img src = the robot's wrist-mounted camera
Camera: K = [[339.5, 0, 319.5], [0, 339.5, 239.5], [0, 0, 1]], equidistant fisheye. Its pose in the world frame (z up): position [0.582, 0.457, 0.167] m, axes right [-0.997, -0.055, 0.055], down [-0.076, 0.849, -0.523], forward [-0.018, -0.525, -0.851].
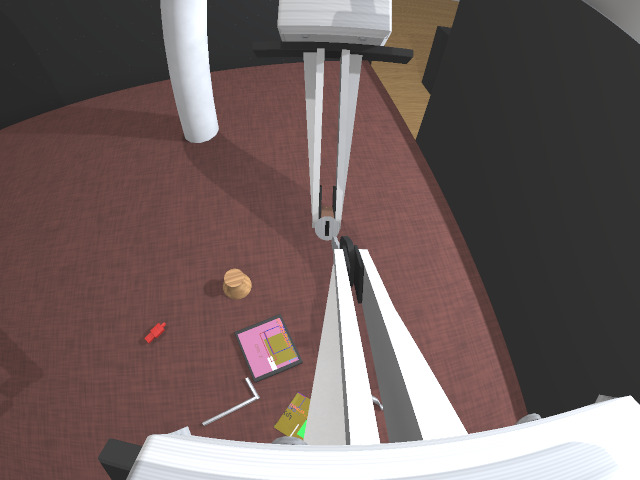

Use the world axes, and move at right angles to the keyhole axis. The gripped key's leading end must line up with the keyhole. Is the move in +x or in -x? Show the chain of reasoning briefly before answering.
Move right ≈ -2.8 mm, along [-0.98, -0.12, 0.13]
Move away from the camera ≈ -8.0 mm, along [-0.18, 0.66, -0.73]
x: -2.8 × -0.98 + -8.0 × -0.18 = 4.2 mm
=> +x
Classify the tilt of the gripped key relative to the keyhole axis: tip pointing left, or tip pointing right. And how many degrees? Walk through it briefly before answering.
Tip at (333, 241)
30 mm back along its center line: (343, 256)
If it were straight, that would be at (335, 258)
The difference has a component of 8.1 px right
At about 2.0 px/mm, that's 8.1 / 2.0 = 4.0 mm
Its tail end leans asin(4.0 / 30) = 8° that way, so its tip points left
=> left, 8 deg
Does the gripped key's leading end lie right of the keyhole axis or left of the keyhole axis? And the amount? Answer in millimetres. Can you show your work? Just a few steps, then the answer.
Tip at (333, 241), keyhole at (327, 228)
Gap along the axis ≈ 0.7 mm
Pushed straight in, it lands at (333, 241)
Its miss has a component of 4.8 px right
Scale that way ≈ 1.71 px/mm
Offset = 4.8 / 1.71 = 2.8 mm
=> right, 2.8 mm
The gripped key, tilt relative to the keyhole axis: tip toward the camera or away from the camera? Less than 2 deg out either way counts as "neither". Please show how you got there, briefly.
Tip at (333, 241)
30 mm back along its center line: (343, 256)
If it were straight, that would be at (335, 258)
The difference has a component of 1.1 px toward the camera
At about 1.88 px/mm, that's 1.1 / 1.88 = 0.6 mm
Its tail end leans asin(0.6 / 30) = 1° that way, so its tip points away from the camera
=> neither
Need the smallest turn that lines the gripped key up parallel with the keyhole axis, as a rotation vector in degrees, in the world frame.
[-2, 5, -6]
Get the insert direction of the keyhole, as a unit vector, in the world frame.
[0.00, -0.74, -0.67]
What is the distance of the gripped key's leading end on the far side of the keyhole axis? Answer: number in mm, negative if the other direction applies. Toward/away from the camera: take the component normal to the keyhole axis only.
8.0
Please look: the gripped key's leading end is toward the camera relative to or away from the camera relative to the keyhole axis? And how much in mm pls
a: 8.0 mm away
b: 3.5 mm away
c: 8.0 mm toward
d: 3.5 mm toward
a
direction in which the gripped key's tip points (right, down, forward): [-0.13, -0.25, 0.96]
